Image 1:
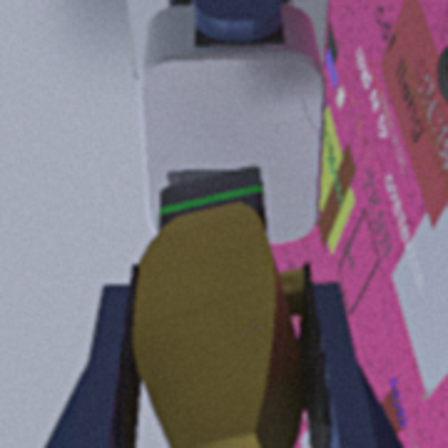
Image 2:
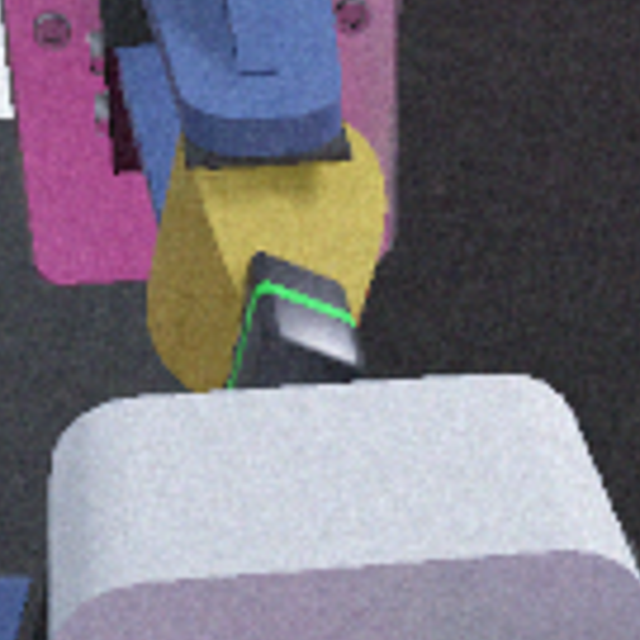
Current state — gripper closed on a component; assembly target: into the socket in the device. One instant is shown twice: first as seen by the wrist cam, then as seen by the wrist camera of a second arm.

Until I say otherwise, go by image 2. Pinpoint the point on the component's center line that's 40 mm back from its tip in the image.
(250, 182)

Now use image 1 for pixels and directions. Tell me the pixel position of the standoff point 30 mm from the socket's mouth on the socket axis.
(217, 317)

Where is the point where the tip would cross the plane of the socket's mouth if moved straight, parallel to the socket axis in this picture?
(215, 156)

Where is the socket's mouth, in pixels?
(215, 191)

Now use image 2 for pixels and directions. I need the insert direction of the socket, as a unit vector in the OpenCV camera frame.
[0.12, 0.58, -0.80]

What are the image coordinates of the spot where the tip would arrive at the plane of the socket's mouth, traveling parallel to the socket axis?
(314, 524)

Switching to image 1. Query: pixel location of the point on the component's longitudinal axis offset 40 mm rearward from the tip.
(221, 402)

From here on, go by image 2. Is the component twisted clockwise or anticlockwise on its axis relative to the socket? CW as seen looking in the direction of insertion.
Anticlockwise

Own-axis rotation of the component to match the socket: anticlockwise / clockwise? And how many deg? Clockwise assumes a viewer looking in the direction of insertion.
Clockwise, 14°

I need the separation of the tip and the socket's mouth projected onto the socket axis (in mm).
11.3 mm

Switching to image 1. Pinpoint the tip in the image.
(216, 197)

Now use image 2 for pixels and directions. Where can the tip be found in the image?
(296, 429)

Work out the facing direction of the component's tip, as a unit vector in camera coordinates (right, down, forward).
[0.12, 0.58, -0.81]

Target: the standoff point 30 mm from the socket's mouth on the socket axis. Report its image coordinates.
(352, 292)

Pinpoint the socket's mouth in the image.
(411, 516)
